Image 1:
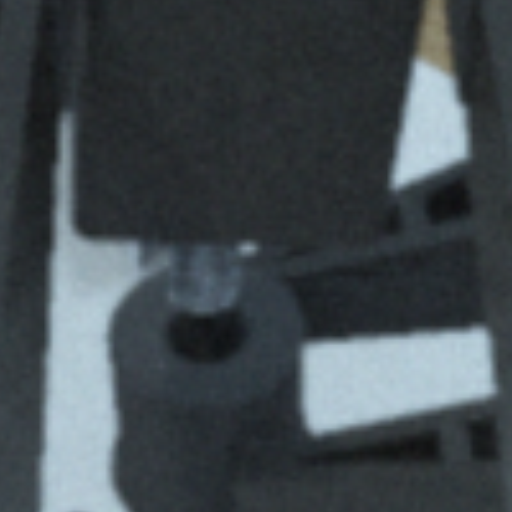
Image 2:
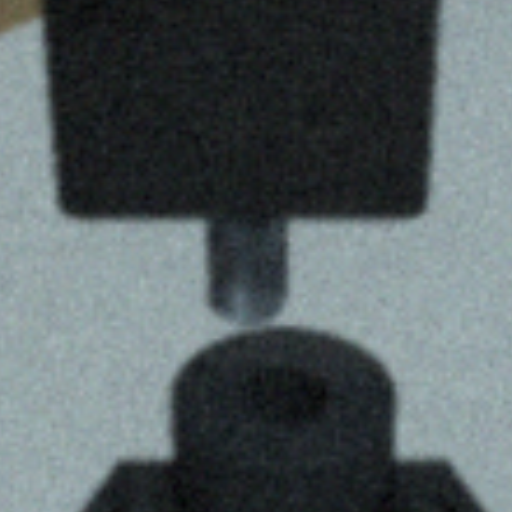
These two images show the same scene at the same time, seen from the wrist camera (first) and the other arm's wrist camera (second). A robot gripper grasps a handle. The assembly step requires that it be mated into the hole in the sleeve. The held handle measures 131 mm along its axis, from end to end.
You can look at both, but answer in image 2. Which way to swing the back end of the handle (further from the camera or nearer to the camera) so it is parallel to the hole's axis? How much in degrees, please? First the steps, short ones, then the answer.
If it were straight, the handle would be seen about 54° from end-on
It's seen about 47° from end-on
Its back end leans 54 - 47 = 7° nearer to the camera, so its tip points further from the camera
Answer: 7° further
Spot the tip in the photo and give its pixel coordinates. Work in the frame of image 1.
[202, 287]
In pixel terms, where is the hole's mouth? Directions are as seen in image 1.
[205, 330]
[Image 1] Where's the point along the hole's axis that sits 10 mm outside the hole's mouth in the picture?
[201, 273]
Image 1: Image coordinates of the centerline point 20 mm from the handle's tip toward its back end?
[217, 160]
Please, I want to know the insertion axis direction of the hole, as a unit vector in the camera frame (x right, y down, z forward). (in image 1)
[-0.02, 0.83, 0.55]
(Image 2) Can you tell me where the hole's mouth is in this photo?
[283, 392]
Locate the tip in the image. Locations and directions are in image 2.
[247, 299]
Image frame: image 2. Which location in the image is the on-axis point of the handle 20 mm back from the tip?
[245, 137]
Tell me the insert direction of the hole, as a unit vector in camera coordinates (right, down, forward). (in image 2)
[-0.02, 0.77, 0.64]
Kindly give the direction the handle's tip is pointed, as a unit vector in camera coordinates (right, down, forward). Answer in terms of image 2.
[-0.02, 0.69, 0.73]
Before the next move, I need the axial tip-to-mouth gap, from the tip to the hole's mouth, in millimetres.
11.4
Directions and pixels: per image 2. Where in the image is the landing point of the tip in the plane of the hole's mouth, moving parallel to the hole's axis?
[249, 391]
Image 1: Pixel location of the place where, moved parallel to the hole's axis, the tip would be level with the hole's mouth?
[206, 353]
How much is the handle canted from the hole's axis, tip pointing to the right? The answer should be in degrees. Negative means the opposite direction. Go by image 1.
-7
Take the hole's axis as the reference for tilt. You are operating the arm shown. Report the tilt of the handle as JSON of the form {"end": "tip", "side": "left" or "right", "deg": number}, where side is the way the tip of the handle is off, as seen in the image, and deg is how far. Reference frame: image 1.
{"end": "tip", "side": "left", "deg": 7}
